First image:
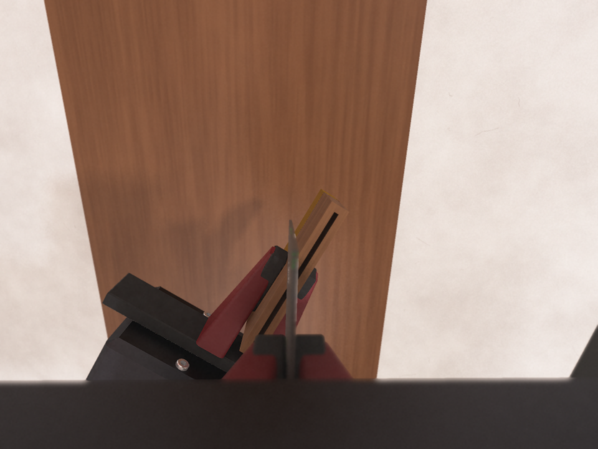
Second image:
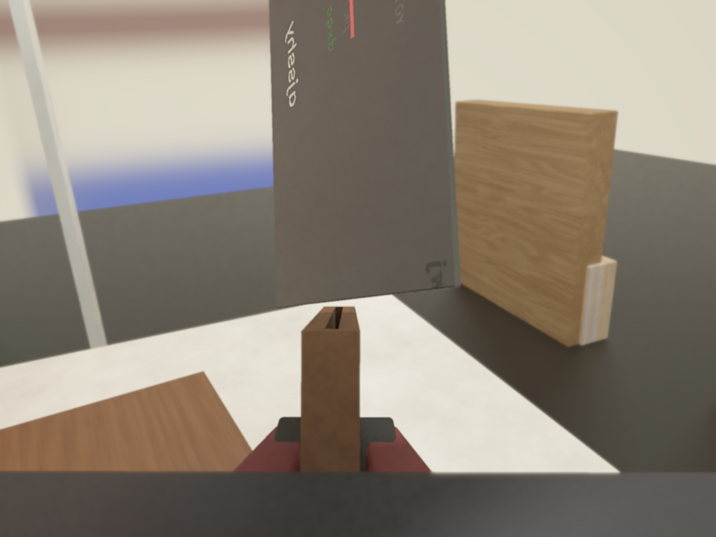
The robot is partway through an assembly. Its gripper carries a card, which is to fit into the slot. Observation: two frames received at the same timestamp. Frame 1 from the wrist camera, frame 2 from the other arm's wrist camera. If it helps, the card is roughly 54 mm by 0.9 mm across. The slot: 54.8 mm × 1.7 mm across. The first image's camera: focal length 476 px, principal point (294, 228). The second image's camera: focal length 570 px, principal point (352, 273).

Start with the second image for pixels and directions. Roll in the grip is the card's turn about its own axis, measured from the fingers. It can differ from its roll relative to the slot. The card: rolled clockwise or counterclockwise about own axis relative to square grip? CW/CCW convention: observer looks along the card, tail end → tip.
clockwise
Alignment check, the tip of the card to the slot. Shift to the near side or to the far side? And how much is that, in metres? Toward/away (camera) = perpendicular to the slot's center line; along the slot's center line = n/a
0.0057 m to the far side
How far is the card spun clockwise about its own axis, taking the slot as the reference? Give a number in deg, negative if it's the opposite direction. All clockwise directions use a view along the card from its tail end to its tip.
-29
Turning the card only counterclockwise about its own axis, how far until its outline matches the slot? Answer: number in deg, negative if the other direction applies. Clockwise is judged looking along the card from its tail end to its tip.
-29
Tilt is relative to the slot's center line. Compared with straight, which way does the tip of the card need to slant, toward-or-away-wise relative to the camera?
Away from the camera
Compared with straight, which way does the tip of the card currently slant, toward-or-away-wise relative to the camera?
Toward the camera
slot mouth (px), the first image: (293, 282)
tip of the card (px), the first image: (287, 301)
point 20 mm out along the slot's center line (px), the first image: (293, 301)
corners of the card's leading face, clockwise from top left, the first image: (288, 224), (291, 224), (286, 377), (283, 377)
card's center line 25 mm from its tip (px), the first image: (287, 321)
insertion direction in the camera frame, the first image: [-0.01, -0.16, 0.99]
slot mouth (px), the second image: (336, 314)
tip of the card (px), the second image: (344, 300)
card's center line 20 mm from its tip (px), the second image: (340, 174)
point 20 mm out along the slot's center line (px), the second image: (337, 193)
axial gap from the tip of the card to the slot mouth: 0.0026 m
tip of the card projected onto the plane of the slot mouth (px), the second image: (344, 316)
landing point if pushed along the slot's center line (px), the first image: (287, 299)
